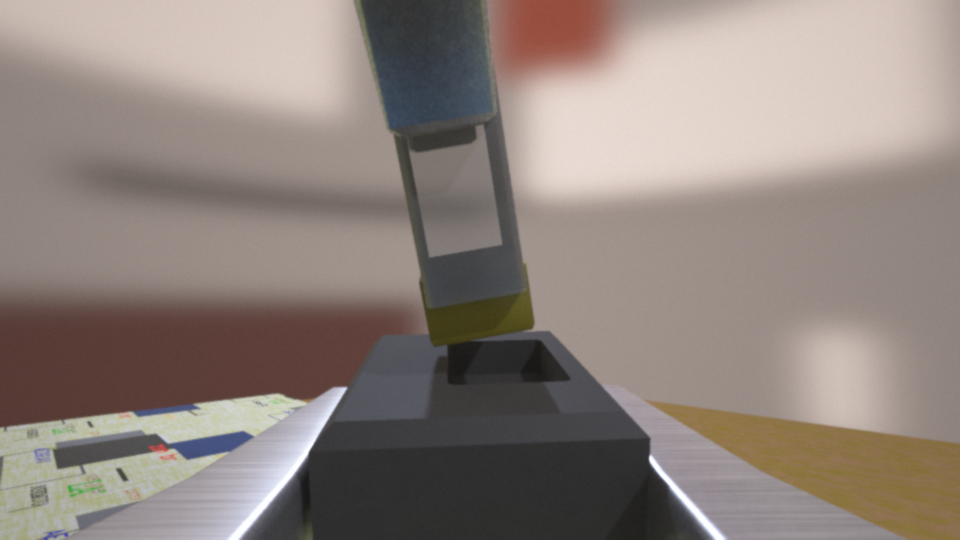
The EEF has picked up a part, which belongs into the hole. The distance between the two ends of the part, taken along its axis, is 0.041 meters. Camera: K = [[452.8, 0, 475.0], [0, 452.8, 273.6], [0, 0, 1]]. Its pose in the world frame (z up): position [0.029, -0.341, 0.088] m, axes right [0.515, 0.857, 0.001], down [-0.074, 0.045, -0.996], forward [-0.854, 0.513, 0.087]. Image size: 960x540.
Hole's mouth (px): (500, 358)
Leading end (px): (478, 318)
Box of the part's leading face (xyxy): [434, 296, 532, 347]
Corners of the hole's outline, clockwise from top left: (447, 341), (540, 339), (573, 381), (446, 385)
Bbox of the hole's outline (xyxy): [446, 339, 573, 385]
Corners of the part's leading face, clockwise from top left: (436, 310), (512, 296), (532, 329), (434, 347)
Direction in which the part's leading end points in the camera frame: [0.16, 0.97, 0.20]
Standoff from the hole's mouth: 6 mm
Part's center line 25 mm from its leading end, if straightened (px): (476, 150)
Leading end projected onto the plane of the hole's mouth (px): (479, 358)
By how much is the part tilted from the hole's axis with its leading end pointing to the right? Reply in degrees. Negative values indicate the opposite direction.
8.6
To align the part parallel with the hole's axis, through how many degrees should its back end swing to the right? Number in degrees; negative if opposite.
8.6
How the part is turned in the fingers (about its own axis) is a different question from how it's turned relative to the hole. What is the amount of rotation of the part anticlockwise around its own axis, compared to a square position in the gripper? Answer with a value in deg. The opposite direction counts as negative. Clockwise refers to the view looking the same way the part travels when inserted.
0.0
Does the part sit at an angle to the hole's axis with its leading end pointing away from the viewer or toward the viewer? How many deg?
Away, 5.6°
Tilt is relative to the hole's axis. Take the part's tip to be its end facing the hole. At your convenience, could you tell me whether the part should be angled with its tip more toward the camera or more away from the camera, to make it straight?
Toward
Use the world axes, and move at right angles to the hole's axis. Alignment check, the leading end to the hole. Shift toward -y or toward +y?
+y
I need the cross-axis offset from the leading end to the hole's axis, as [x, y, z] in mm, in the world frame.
[1.7, 2.9, 0.0]
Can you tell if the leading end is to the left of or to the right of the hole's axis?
Left
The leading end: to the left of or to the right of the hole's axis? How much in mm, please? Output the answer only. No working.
Left, 3 mm
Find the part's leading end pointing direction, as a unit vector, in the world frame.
[-0.16, 0.29, -0.94]
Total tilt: 10.3°
